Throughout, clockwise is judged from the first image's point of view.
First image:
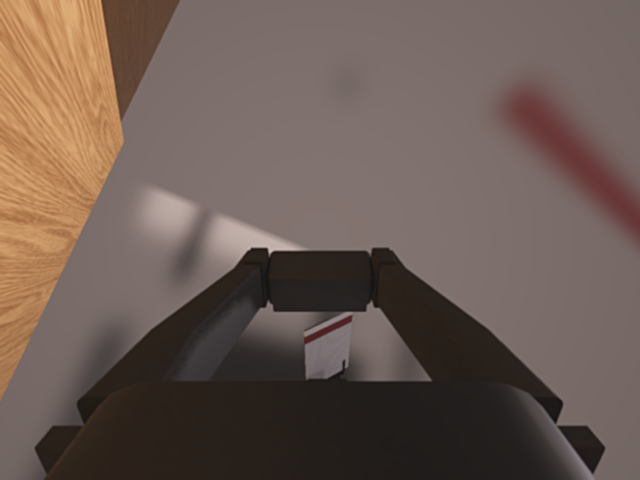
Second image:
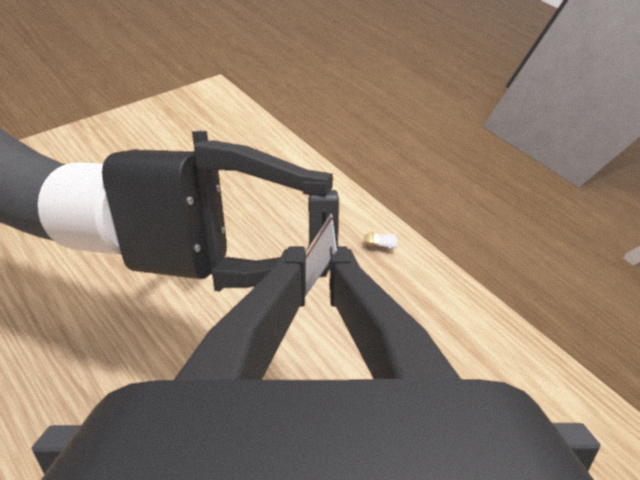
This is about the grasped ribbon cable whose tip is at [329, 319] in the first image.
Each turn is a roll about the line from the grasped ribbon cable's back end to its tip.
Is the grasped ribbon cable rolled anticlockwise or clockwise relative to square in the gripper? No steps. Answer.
anticlockwise
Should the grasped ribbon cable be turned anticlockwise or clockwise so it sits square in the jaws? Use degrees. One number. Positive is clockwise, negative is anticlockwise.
31
